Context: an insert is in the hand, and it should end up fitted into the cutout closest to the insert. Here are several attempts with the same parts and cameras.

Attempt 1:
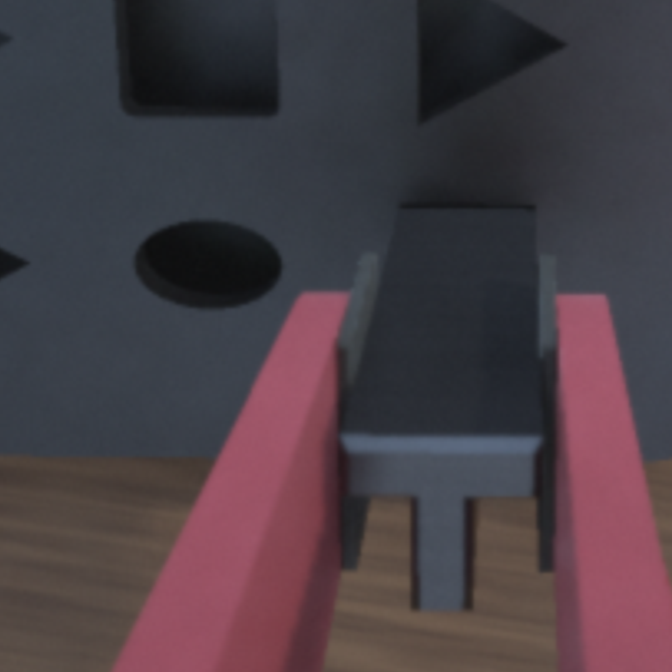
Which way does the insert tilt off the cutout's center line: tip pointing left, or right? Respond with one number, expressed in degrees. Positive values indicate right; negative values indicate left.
0.0

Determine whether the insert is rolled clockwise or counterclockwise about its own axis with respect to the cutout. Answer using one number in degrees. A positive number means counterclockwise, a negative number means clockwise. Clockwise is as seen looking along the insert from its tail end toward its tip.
0.0

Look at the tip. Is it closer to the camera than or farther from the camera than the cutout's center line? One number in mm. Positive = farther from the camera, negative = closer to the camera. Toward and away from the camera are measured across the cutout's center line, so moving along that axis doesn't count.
0.0
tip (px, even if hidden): (467, 268)

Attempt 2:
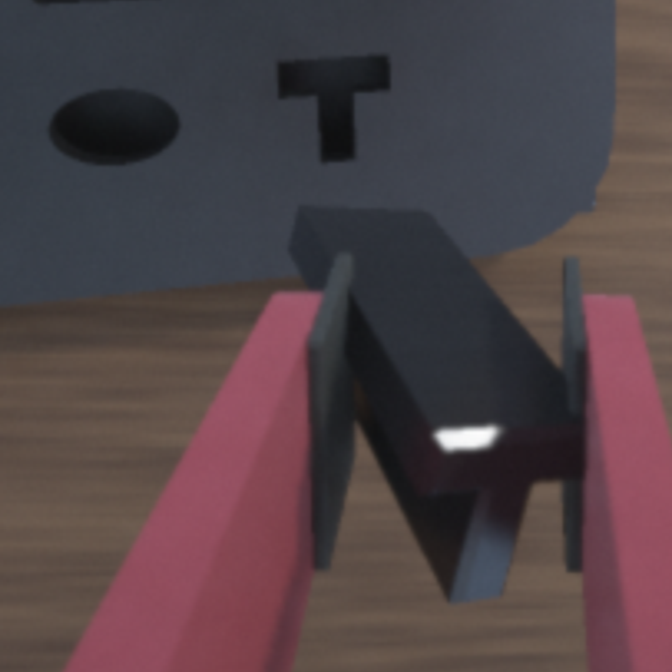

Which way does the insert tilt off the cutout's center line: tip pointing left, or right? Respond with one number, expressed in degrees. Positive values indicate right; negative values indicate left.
-15.7

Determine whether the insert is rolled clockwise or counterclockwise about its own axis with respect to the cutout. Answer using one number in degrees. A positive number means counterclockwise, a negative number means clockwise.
-16.0

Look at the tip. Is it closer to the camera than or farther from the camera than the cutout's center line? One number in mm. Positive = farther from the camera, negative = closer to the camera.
+6.0
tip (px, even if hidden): (347, 269)

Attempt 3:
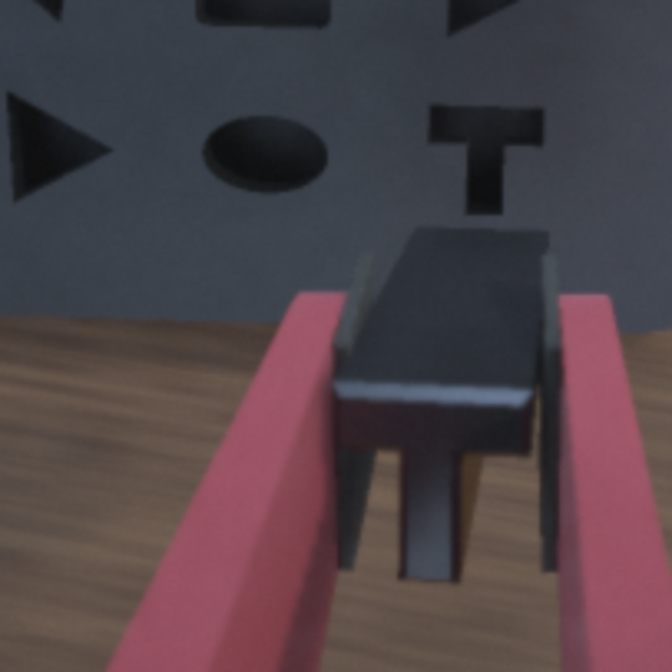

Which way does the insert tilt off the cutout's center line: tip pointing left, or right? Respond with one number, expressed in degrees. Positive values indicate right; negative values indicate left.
+4.3

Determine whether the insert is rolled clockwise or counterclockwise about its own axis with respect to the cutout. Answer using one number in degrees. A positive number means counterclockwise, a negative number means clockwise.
+1.2

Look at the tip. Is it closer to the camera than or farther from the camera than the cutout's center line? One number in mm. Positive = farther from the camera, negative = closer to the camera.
+6.0
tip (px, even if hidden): (482, 293)

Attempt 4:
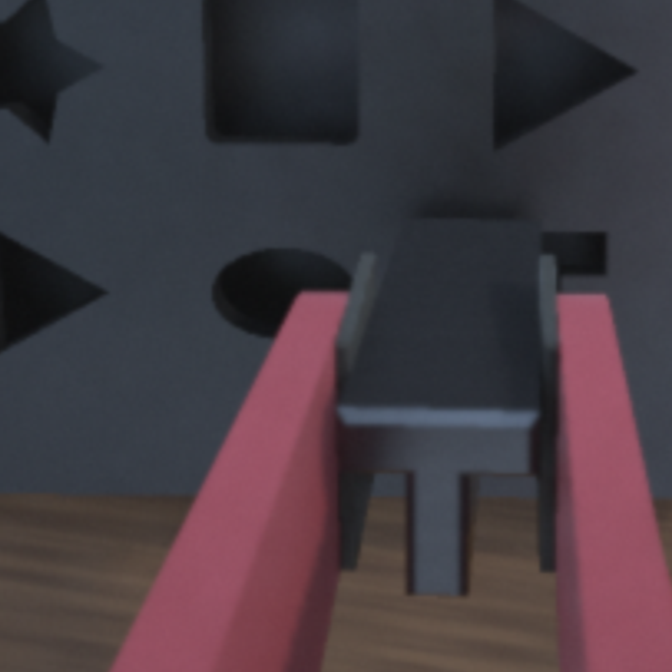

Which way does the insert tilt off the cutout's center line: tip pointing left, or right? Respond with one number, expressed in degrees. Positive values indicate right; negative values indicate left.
+1.3

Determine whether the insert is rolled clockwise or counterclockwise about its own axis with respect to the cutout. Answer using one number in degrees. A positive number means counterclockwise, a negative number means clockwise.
-0.1

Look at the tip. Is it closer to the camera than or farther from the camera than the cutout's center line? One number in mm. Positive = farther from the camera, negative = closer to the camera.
-2.1
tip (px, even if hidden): (472, 281)

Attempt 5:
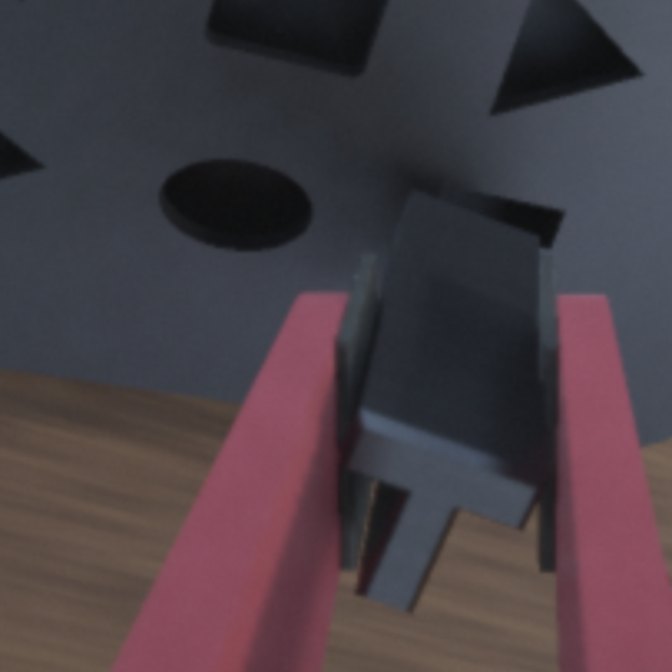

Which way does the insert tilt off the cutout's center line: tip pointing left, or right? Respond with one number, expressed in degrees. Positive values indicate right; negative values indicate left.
+10.6

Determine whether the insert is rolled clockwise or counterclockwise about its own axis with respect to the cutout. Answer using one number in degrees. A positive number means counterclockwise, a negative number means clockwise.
-3.0

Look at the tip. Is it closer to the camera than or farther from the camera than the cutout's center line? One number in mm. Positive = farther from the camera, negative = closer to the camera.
-2.4
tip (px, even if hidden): (451, 268)

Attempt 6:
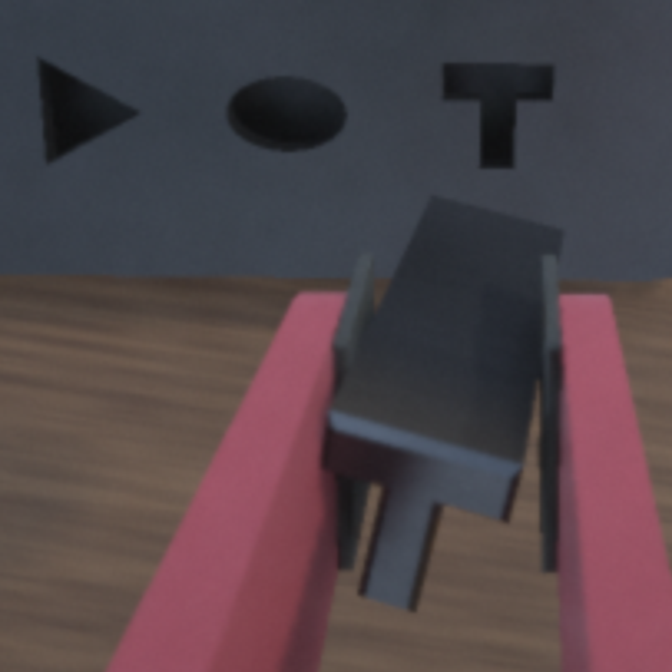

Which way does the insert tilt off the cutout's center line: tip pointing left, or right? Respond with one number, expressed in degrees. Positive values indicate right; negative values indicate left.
+6.8

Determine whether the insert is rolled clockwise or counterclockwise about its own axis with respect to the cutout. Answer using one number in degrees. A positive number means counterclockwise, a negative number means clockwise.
-12.2

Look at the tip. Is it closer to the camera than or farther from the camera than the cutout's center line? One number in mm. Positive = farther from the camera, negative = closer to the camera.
+7.1
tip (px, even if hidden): (484, 269)

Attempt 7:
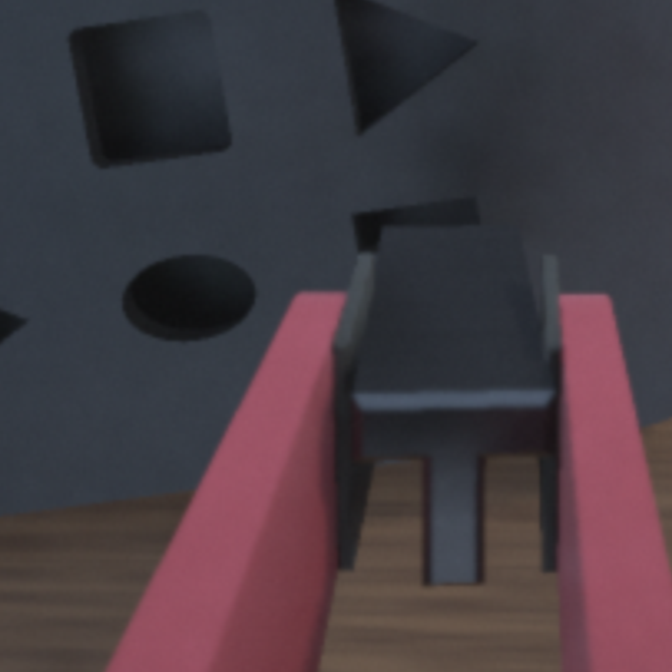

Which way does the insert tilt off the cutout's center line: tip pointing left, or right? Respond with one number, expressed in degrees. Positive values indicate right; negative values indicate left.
-4.5

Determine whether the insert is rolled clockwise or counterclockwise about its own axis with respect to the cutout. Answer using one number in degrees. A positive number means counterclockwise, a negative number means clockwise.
-9.2

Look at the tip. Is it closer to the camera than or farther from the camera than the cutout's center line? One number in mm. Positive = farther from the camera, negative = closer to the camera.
-1.9
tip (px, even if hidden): (450, 289)

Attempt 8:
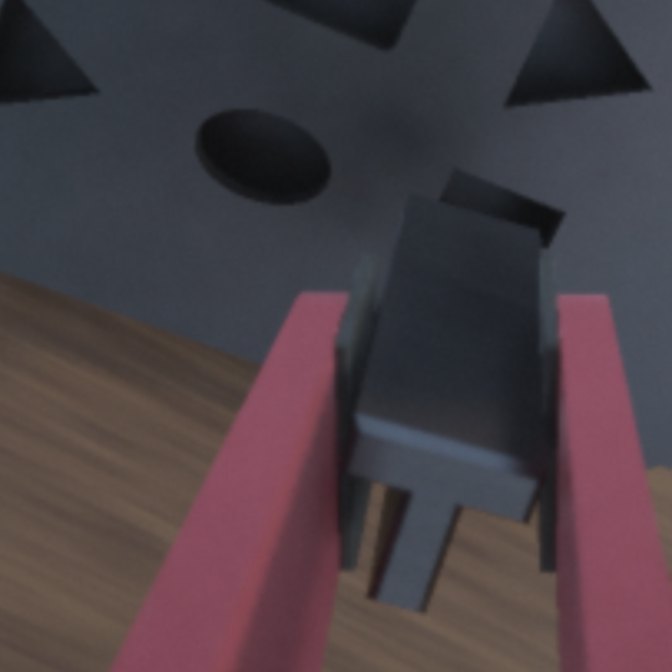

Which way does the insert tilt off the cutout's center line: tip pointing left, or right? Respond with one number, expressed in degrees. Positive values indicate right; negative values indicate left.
+7.2

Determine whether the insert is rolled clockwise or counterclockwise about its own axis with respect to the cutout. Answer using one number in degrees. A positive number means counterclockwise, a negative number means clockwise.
+7.7

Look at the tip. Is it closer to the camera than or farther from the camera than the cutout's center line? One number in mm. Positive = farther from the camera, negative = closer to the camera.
-3.1
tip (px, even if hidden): (455, 268)
